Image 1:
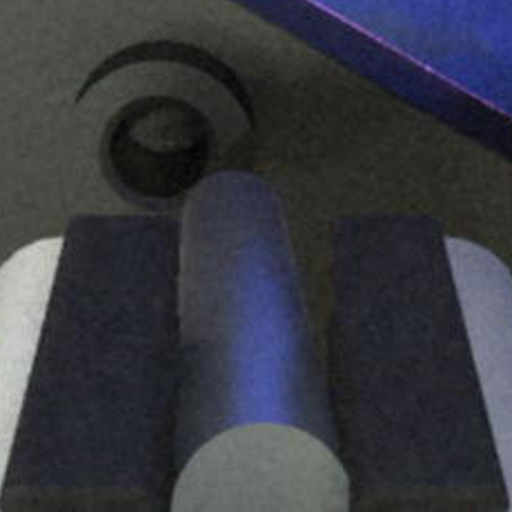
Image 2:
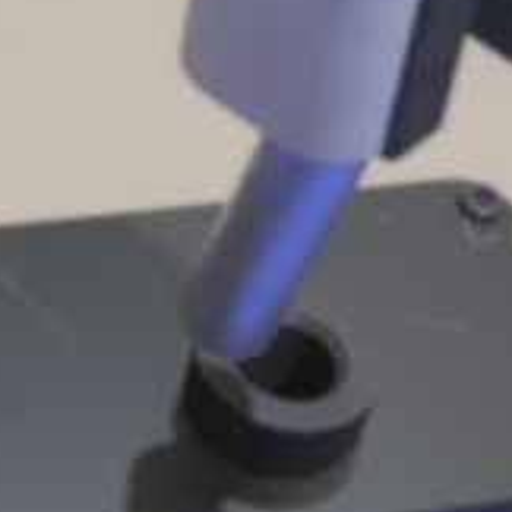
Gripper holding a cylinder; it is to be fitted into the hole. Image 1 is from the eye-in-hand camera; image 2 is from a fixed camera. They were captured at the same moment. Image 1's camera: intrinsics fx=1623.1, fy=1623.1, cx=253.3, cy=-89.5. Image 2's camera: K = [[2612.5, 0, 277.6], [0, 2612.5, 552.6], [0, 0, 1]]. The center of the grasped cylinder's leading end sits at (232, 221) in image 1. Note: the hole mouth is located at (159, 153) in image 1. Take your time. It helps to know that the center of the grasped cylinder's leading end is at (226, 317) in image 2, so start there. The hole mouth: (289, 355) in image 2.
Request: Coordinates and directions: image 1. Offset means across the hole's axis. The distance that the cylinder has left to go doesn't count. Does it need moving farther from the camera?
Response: No.
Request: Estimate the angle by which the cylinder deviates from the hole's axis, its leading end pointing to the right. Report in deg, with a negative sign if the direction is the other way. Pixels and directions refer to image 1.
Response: -1
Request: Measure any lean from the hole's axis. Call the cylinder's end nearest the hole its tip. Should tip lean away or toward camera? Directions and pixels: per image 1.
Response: toward
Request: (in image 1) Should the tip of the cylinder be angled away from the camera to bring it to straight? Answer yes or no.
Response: no
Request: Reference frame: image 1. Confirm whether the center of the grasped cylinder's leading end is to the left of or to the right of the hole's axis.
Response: Right
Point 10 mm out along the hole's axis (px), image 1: (154, 184)
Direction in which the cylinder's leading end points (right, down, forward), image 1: [-0.04, -0.03, 1.00]
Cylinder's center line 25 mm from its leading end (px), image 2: (296, 182)
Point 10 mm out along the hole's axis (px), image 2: (309, 297)
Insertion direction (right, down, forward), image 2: [-0.21, 0.58, 0.79]
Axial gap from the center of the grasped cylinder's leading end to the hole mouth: 9 mm
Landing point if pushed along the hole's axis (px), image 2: (211, 367)
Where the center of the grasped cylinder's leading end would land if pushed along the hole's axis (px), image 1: (233, 193)
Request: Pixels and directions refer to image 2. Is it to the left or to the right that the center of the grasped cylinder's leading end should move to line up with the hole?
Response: Right
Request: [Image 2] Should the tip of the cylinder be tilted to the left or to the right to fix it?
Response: The tip should be tilted to the right.
